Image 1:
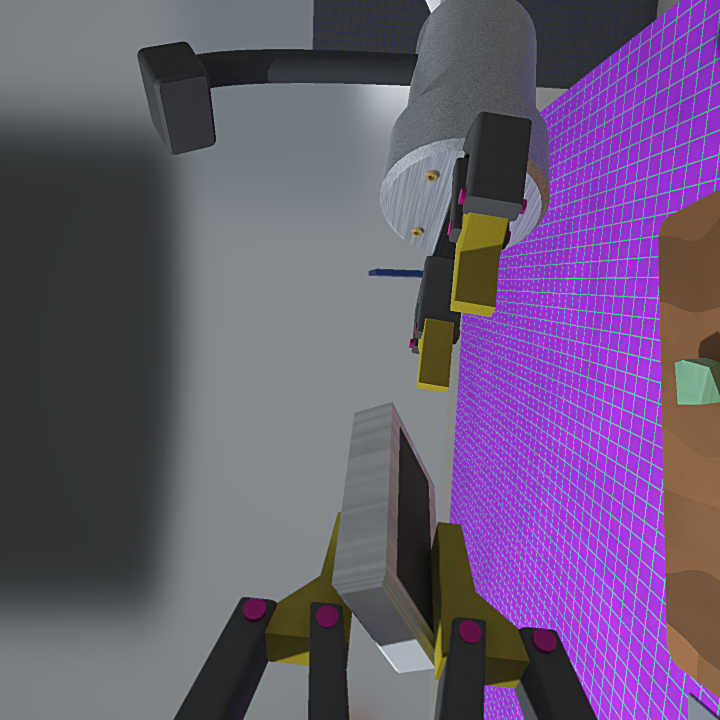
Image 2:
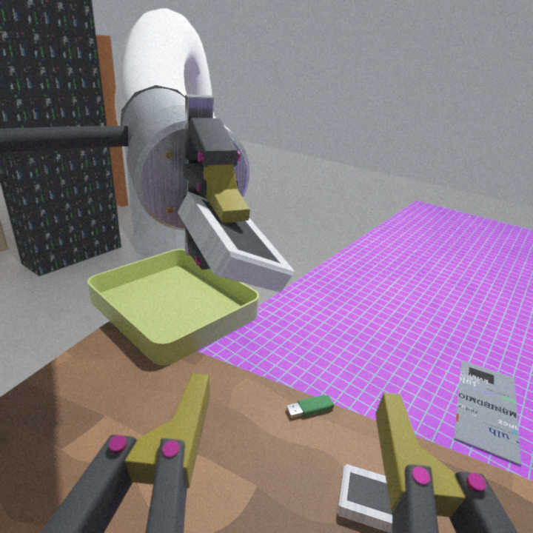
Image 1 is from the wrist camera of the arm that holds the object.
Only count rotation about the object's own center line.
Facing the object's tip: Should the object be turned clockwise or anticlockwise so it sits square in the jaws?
Anticlockwise
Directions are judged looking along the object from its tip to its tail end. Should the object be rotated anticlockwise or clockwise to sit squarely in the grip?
Anticlockwise
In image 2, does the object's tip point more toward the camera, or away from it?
Toward
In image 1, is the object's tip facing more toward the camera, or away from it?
Away
